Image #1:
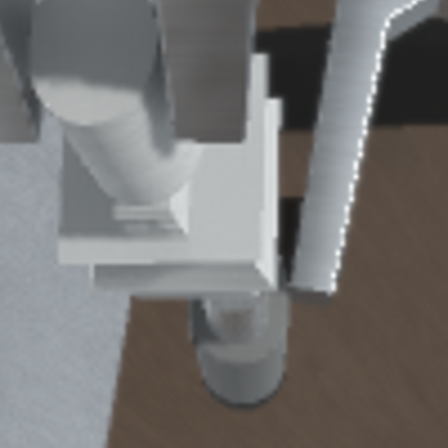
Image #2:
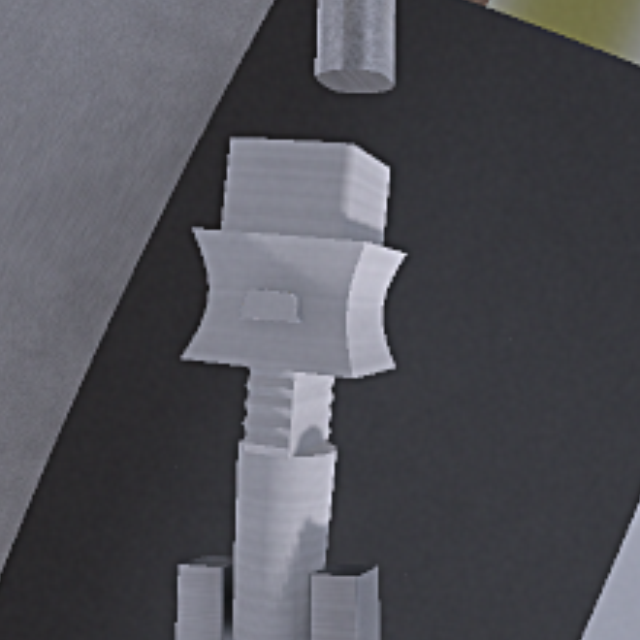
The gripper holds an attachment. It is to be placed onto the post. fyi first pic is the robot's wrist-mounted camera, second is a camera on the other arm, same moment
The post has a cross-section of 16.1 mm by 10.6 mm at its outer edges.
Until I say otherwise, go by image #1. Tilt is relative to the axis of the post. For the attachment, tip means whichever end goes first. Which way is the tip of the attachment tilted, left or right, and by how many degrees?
Right, 6 degrees
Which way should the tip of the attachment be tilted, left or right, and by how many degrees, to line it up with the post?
Left, 6 degrees
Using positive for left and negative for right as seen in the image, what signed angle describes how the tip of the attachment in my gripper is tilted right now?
-6°
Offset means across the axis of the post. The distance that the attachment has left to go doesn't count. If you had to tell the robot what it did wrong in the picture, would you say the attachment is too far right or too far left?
I'd say it's too far left.
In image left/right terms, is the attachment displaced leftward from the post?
Yes
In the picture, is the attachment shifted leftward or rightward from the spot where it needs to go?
It's shifted leftward.
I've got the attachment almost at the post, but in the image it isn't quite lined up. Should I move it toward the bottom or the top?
bottom
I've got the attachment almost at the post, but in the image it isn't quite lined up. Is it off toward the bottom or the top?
top
